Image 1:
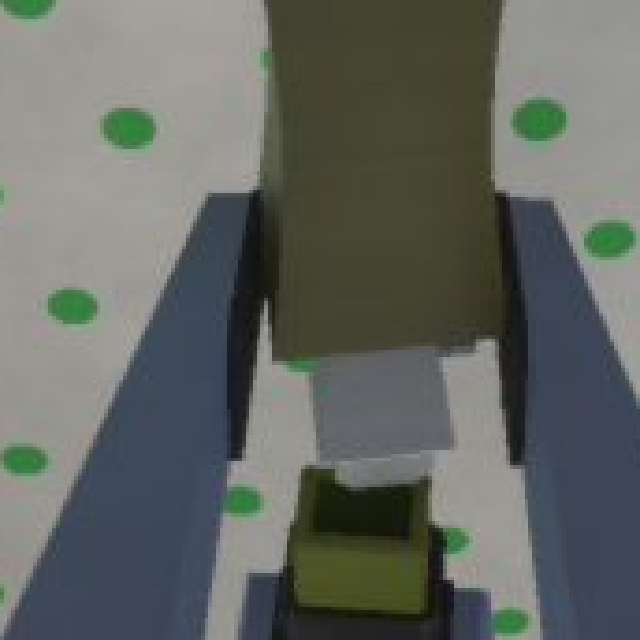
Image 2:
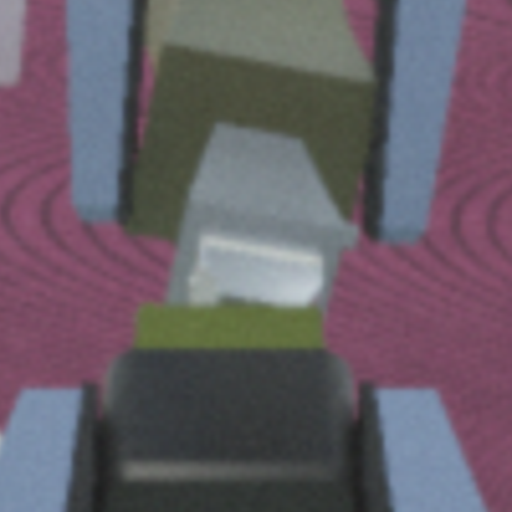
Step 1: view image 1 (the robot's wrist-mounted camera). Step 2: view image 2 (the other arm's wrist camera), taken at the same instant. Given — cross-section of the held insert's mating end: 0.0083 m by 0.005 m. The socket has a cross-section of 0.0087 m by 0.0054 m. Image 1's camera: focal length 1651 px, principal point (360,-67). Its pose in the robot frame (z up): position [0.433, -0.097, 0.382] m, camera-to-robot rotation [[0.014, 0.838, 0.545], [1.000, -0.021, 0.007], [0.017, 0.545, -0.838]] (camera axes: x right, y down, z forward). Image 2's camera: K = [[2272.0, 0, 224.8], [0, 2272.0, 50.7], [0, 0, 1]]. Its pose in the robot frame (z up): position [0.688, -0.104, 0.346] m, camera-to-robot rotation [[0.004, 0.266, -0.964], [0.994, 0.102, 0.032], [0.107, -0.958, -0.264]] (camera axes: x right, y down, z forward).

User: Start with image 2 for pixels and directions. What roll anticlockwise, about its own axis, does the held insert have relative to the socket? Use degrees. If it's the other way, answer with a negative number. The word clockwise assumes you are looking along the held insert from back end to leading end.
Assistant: 12

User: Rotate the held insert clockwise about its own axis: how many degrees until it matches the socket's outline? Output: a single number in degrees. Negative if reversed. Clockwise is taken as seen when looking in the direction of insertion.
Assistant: 12
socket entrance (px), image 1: (362,507)
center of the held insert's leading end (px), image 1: (382,468)
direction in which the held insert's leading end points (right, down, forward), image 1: [0.02, 0.78, 0.62]
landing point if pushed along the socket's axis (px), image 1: (382,507)

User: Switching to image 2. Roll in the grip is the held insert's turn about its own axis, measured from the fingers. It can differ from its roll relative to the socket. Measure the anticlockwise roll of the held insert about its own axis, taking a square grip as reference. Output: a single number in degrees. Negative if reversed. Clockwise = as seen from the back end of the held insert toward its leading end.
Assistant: 8
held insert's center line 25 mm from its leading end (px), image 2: (251,169)
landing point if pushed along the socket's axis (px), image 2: (256,361)

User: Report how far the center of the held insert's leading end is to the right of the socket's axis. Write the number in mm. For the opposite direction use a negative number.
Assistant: 1.8

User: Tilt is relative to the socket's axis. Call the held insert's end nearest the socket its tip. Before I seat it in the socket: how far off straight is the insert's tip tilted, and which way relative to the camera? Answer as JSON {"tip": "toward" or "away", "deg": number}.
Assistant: {"tip": "away", "deg": 2}
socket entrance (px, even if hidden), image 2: (229,360)
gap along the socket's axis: 5.6 mm
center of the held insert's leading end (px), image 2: (255,323)
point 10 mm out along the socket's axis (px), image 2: (229,293)
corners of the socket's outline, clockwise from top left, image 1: (316,477), (413,484), (410,538), (309,531)

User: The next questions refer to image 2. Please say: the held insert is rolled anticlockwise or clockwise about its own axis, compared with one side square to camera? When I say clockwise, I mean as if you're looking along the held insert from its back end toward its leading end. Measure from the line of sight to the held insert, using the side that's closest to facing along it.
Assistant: anticlockwise
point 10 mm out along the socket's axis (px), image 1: (360,436)

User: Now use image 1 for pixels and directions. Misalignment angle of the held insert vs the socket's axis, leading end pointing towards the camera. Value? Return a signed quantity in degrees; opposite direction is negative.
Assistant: -2

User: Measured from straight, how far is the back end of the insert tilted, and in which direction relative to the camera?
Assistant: 2°, toward the camera
